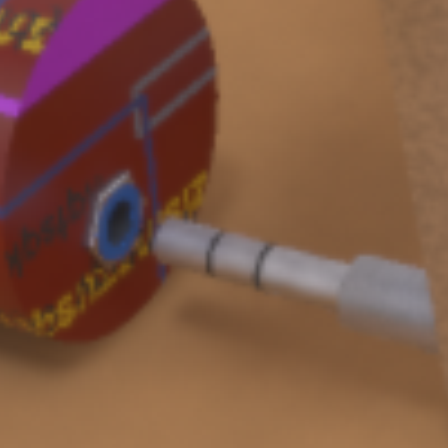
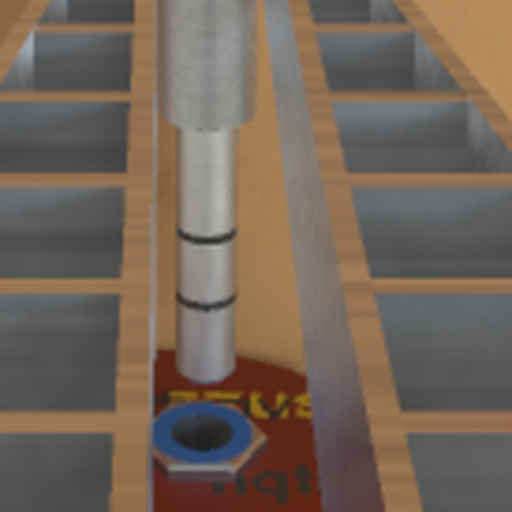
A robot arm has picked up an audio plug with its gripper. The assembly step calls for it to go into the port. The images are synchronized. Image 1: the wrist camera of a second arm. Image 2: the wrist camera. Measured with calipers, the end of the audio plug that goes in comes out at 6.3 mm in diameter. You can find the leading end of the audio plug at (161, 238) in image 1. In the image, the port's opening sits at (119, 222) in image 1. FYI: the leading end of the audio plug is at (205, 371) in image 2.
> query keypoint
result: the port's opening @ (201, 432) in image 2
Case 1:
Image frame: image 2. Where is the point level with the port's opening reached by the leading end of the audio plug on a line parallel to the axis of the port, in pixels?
(205, 429)
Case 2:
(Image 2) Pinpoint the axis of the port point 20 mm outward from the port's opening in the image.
(202, 263)
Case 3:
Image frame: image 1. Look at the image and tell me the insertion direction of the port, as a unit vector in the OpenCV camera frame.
[-0.83, -0.26, 0.50]
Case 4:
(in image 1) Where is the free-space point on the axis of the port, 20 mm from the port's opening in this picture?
(244, 256)
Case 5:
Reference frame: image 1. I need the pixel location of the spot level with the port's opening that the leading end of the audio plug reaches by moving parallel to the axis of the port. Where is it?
(118, 227)
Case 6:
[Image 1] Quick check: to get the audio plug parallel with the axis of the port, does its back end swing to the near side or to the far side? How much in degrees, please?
0°
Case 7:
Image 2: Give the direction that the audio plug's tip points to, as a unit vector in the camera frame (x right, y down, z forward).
[0.00, 0.96, 0.28]
